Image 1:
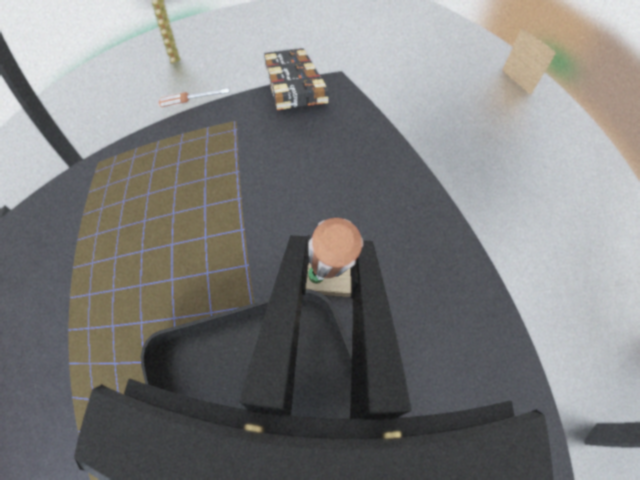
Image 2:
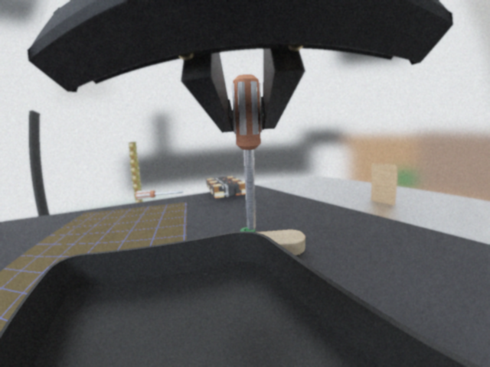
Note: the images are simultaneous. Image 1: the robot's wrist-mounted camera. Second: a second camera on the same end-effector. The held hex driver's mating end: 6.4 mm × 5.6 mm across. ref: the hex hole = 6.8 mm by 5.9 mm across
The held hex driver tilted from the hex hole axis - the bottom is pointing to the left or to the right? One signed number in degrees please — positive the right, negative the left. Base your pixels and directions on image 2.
-1

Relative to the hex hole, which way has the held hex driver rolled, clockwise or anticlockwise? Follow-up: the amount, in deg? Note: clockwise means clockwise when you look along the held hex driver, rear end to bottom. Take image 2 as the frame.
Unclear from this view: probably between 11° clockwise and 17° anticlockwise. A closer look or another angle would help.

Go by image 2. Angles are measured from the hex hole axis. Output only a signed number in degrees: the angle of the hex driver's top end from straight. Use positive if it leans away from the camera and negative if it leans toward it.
-13

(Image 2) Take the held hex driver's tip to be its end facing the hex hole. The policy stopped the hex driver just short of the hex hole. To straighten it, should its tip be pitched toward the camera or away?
Its tip should be pitched toward the camera.

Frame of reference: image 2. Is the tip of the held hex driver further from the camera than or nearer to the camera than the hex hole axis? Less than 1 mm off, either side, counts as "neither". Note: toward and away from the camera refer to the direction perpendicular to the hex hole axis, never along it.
nearer

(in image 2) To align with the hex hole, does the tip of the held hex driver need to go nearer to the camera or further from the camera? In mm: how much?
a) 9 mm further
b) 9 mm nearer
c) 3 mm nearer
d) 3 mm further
d
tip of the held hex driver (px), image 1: (320, 275)
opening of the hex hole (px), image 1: (316, 272)
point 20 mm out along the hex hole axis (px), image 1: (317, 262)
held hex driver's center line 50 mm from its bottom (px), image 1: (325, 265)
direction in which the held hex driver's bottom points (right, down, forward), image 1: [-0.05, 0.23, 0.97]
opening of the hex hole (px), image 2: (247, 229)
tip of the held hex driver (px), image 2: (251, 227)
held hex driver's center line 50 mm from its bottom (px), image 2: (249, 163)
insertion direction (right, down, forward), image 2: [0.07, 0.99, 0.16]
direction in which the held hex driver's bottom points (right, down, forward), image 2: [0.04, 0.93, 0.37]
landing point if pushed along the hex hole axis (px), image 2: (251, 230)
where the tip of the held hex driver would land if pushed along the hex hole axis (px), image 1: (320, 276)

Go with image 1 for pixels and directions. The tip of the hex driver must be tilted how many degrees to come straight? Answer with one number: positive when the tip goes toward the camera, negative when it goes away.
+12°

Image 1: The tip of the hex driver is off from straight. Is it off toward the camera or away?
away
